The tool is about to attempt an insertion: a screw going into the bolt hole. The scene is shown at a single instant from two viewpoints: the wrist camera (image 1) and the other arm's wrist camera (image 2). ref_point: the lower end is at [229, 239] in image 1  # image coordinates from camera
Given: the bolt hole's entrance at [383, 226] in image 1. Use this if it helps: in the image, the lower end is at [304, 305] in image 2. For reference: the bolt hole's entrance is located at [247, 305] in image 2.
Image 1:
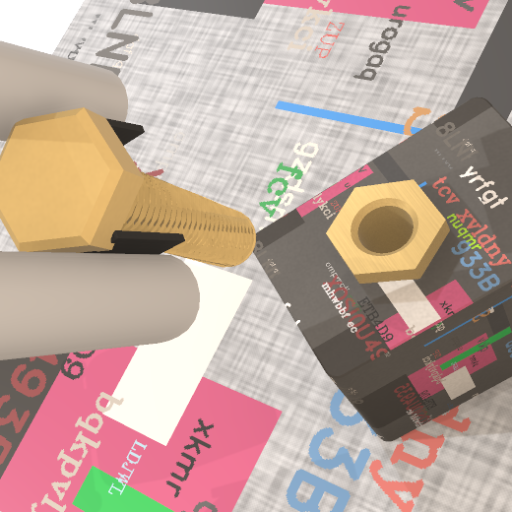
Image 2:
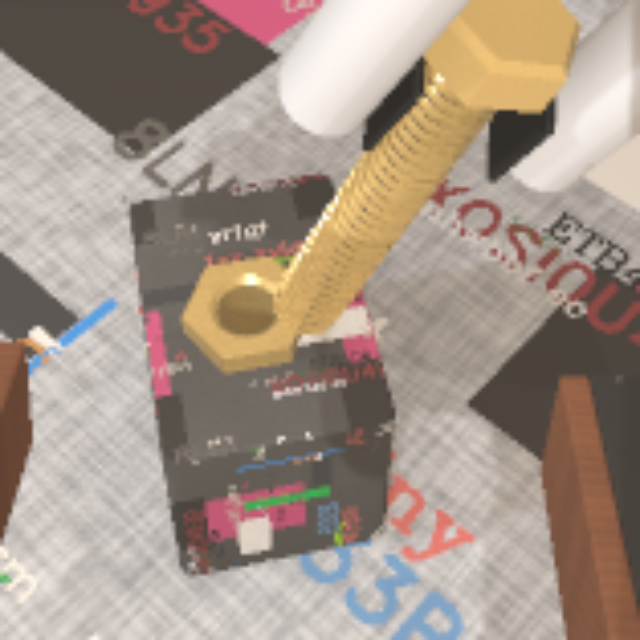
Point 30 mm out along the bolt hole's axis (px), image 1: [349, 160]
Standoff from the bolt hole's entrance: 38 mm
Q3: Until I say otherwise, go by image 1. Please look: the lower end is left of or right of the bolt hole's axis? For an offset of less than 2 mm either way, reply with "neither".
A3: Left
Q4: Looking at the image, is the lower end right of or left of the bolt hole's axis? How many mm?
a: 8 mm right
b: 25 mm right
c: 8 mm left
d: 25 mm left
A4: d
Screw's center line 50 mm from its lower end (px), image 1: [126, 205]
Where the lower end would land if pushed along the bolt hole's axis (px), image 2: [305, 423]
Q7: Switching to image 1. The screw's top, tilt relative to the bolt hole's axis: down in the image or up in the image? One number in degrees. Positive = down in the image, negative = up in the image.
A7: 21
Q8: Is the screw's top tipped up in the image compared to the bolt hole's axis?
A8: No
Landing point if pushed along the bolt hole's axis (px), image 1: [287, 312]
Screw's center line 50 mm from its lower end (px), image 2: [428, 131]
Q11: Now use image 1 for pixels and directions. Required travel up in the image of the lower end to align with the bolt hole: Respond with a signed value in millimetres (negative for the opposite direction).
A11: 16
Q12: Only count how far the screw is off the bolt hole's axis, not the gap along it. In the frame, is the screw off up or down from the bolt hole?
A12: down
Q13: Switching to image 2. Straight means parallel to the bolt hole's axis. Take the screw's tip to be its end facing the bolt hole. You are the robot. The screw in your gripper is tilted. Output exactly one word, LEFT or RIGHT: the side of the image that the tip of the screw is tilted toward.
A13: LEFT
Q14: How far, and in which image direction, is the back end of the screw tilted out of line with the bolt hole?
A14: 20° to the right
